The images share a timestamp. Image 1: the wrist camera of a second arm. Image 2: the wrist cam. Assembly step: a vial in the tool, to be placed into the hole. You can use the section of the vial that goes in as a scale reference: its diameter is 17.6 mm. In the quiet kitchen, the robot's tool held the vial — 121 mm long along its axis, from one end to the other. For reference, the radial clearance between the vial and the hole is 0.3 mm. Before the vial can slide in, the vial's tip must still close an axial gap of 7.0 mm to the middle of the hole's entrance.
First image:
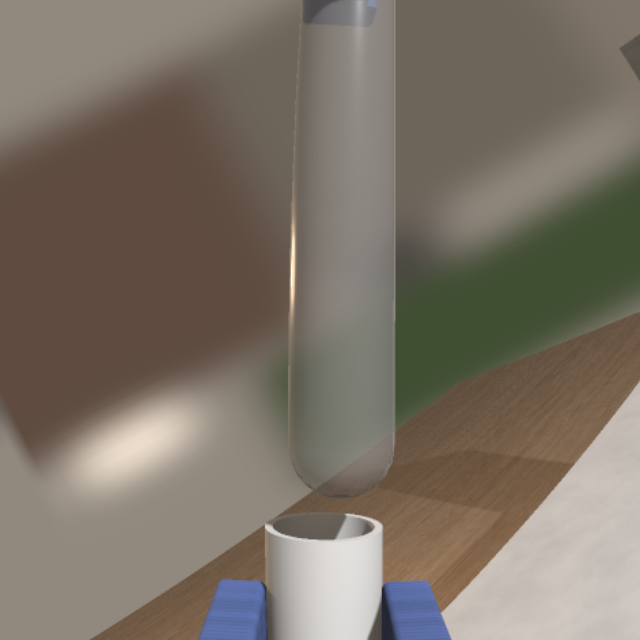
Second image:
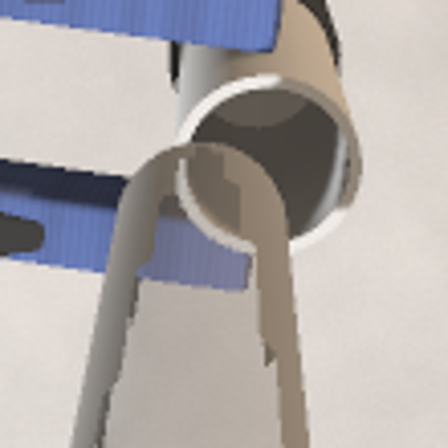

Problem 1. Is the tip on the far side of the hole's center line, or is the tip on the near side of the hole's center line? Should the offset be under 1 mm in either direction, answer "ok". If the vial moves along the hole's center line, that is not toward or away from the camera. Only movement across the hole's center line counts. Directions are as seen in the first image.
Near side
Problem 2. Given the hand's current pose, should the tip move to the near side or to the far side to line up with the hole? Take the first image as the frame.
Far side
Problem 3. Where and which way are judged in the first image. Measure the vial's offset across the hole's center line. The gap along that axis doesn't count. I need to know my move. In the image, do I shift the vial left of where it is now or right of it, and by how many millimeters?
Left of it, 3.0 mm
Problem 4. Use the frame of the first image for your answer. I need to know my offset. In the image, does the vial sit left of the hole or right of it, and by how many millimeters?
Right of it, 3.0 mm
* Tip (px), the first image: [341, 496]
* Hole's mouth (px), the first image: [323, 526]
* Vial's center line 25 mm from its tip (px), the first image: [341, 348]
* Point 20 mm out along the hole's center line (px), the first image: [324, 416]
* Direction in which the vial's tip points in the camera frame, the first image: [-0.01, 0.99, -0.12]
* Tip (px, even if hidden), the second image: [202, 202]
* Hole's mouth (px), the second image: [267, 166]
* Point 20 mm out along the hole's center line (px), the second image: [273, 217]
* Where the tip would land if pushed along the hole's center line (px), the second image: [202, 184]
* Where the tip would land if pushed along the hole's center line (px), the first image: [341, 536]
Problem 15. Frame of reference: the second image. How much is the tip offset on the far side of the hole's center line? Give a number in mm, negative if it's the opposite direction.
1.8
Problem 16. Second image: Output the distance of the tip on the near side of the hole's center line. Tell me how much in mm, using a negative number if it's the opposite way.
-1.8
